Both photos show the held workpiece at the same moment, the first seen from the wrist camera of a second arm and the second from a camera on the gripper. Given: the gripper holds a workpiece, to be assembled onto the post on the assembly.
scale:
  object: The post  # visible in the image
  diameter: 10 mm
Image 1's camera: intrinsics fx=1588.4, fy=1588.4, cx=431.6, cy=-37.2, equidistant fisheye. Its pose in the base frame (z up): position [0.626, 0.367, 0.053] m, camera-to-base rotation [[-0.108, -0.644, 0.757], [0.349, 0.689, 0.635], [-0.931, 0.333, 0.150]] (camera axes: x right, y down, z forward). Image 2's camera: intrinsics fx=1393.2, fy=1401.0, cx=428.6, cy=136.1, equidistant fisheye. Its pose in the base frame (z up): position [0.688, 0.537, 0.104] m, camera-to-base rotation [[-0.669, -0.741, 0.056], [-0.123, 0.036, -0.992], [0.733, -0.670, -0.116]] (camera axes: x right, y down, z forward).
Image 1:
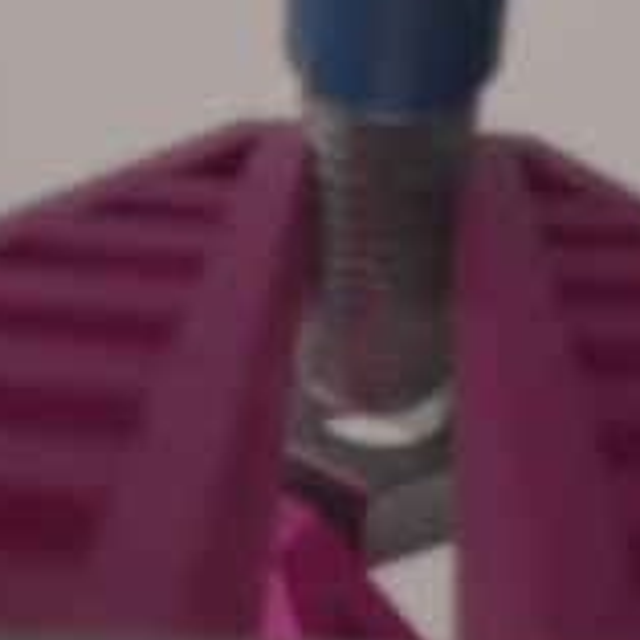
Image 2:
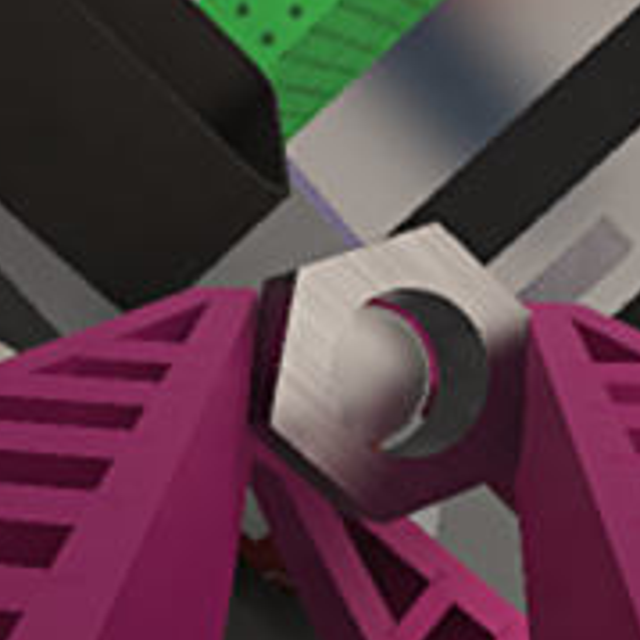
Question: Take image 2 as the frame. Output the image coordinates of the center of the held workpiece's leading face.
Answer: (365, 374)

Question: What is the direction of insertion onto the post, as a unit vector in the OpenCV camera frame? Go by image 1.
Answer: [0.06, -0.81, -0.58]

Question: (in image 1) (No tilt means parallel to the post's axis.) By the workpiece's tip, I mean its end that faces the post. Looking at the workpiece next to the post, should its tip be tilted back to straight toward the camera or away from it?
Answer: Its tip should be tilted back toward the camera.

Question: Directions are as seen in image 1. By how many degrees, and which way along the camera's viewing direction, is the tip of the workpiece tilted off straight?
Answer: 6° away from the camera

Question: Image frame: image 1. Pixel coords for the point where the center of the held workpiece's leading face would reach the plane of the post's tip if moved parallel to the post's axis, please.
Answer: (378, 358)

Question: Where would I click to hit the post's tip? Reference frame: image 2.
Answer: (362, 374)

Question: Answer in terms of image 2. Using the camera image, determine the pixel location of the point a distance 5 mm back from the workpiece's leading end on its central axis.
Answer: (391, 373)

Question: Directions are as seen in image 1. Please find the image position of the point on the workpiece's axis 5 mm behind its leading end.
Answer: (368, 437)

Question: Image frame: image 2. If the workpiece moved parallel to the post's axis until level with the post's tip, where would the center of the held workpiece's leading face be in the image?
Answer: (357, 375)

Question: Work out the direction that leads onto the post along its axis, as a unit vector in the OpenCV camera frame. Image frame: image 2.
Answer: [-0.24, 0.19, 0.95]

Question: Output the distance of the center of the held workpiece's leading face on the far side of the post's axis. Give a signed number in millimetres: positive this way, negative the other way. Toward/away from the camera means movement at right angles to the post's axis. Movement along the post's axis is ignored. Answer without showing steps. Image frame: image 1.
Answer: 0

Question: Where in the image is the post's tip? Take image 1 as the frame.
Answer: (374, 360)

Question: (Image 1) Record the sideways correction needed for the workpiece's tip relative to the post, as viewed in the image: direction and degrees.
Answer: Left, 4°

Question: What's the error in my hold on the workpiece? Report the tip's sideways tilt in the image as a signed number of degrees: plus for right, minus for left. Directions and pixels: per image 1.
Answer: 4°

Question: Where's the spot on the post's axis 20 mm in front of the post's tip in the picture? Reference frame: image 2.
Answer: (434, 364)

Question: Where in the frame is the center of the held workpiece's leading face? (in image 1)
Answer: (376, 386)

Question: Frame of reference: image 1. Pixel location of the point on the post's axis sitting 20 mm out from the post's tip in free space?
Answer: (364, 533)

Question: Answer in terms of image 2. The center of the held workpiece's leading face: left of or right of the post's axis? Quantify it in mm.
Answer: 0 mm

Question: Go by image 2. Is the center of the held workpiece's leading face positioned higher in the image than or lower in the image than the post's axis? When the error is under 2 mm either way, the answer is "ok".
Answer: ok
